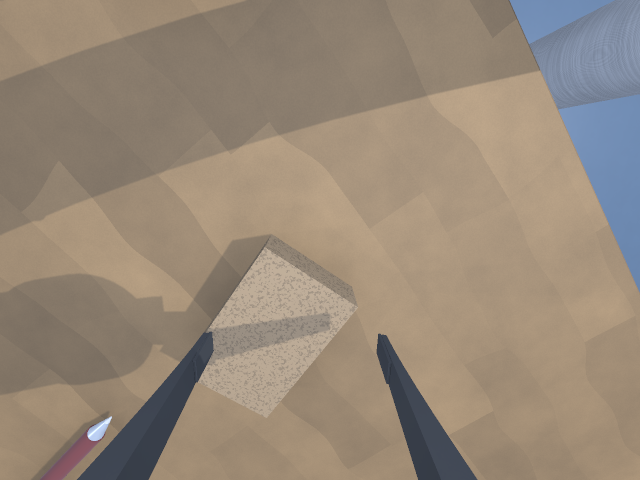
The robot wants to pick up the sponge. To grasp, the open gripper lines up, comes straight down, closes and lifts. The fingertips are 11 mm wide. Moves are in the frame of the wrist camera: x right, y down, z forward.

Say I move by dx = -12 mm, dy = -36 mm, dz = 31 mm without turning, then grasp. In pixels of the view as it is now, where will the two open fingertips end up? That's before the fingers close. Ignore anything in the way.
(212, 263) and (346, 265)

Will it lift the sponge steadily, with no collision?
No.
